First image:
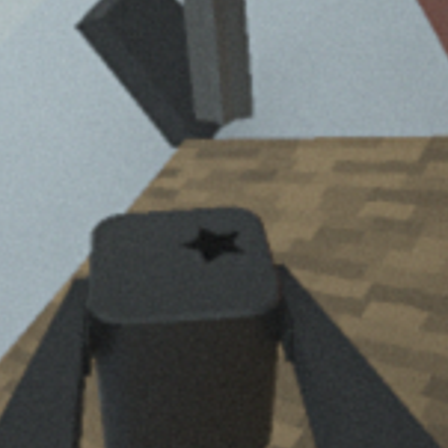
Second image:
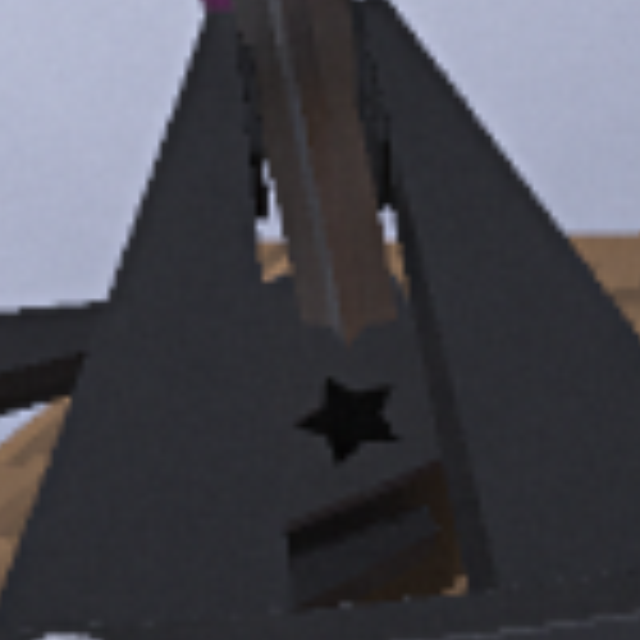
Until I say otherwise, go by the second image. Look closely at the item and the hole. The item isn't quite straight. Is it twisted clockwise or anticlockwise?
anticlockwise
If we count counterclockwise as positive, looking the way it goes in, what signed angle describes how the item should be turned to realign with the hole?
-8°
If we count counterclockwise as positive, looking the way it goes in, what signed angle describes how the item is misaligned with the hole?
8°
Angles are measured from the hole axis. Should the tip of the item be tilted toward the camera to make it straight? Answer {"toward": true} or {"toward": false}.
{"toward": false}
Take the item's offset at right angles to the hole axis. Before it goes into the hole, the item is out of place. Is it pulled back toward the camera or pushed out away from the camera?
Pulled back
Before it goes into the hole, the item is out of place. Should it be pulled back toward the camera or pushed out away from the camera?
Pushed out
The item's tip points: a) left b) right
b
